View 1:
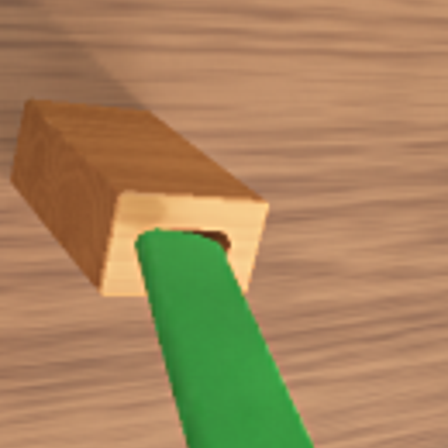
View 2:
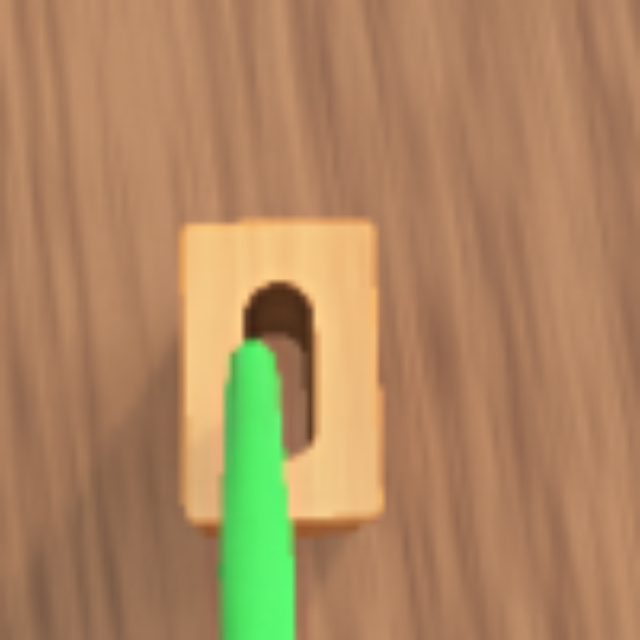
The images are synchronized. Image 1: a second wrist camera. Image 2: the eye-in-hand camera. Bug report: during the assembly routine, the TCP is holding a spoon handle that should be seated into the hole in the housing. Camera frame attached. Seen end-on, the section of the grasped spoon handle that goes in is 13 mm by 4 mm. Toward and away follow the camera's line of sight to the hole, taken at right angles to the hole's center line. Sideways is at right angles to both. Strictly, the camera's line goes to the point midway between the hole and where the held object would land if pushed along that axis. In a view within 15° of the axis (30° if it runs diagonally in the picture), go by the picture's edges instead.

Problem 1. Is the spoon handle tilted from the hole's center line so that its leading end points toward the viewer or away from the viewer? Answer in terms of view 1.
Away

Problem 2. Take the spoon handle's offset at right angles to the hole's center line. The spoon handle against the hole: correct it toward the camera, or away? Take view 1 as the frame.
away

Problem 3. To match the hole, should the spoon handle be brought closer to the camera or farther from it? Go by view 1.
Farther
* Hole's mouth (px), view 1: (186, 248)
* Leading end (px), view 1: (175, 238)
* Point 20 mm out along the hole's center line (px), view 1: (250, 308)
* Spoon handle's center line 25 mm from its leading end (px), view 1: (202, 313)
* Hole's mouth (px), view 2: (280, 370)
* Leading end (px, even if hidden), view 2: (251, 410)
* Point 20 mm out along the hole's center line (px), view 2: (283, 340)
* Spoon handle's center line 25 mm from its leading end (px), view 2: (253, 488)
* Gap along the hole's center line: 2.4 mm
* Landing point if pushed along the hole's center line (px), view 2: (251, 412)
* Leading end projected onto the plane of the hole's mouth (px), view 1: (169, 232)
